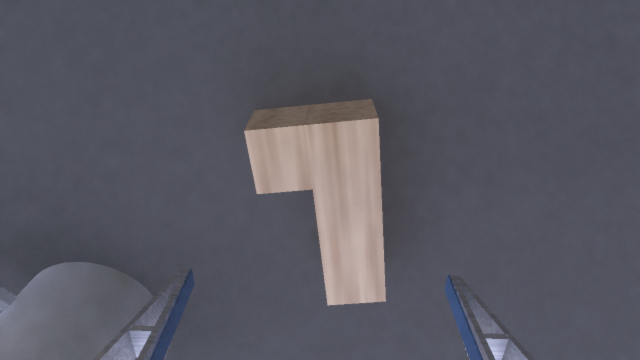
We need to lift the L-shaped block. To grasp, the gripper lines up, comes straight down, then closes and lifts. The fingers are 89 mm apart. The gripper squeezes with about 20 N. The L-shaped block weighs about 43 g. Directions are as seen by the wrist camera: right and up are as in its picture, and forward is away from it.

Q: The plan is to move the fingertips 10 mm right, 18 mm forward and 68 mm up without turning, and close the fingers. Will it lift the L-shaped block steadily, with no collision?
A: No

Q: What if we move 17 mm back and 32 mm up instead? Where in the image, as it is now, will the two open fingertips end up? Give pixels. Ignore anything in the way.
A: [176, 188] and [462, 194]

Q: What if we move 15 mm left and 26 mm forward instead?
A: [176, 261] and [391, 266]

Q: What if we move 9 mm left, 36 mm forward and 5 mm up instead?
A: [198, 245] and [400, 250]
